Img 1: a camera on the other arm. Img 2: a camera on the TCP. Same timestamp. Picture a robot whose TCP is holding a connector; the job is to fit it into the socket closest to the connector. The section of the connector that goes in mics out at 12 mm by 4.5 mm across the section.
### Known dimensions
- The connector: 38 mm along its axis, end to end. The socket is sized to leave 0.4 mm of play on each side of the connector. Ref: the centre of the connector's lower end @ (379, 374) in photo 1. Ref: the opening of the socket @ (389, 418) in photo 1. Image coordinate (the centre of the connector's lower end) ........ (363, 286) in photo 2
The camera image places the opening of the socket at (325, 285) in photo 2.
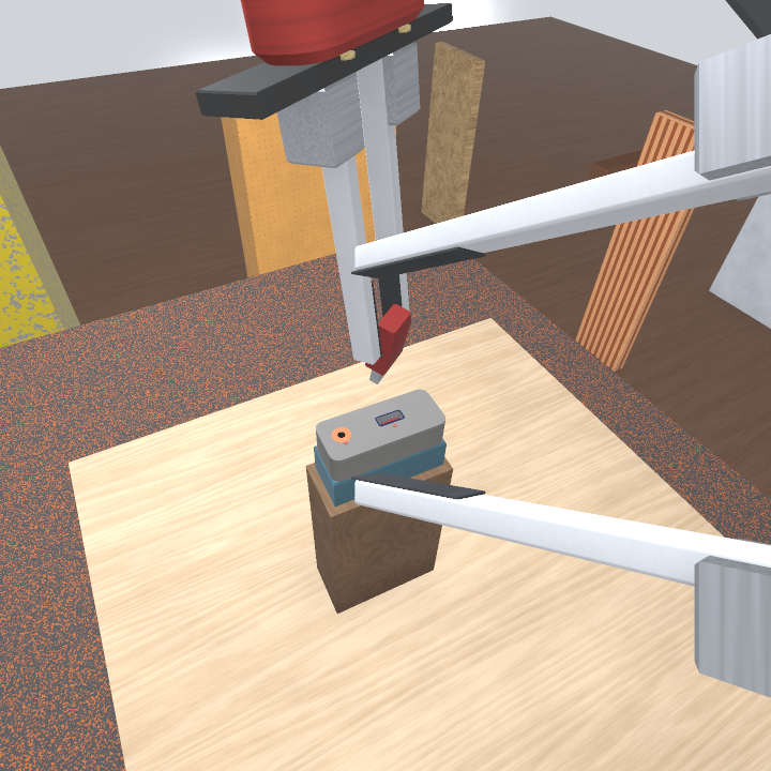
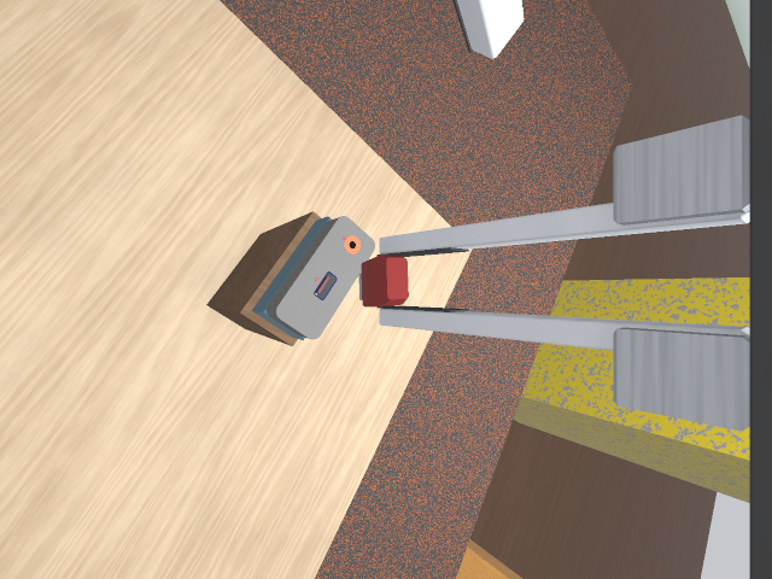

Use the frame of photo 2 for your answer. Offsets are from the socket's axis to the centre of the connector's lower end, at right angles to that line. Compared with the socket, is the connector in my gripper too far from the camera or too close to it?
It's too far from the camera.

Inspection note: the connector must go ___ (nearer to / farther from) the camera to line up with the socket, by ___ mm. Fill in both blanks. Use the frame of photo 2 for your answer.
Nearer to, 6.7 mm

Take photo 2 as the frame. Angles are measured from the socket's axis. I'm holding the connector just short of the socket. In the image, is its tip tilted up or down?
Down

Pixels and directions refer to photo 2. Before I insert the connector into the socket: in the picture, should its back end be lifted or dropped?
Dropped

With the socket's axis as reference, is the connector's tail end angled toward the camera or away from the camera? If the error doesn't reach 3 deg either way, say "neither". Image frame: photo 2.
Toward

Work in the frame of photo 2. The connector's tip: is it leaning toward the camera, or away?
away

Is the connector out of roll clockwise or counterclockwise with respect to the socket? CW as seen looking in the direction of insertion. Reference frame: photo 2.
Counterclockwise

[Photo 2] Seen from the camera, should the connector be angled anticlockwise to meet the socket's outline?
No
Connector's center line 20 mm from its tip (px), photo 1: (386, 346)
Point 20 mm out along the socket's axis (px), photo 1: (391, 389)
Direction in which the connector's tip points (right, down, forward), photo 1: [-0.15, 0.58, 0.80]
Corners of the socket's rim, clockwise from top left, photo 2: (328, 272), (336, 278), (322, 299), (314, 293)
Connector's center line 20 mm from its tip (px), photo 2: (379, 282)
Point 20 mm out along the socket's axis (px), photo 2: (343, 285)
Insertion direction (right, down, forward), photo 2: [-0.56, 0.00, 0.83]
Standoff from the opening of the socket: 26.2 mm
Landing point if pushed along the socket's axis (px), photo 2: (338, 286)
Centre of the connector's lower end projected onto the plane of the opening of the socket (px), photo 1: (378, 412)
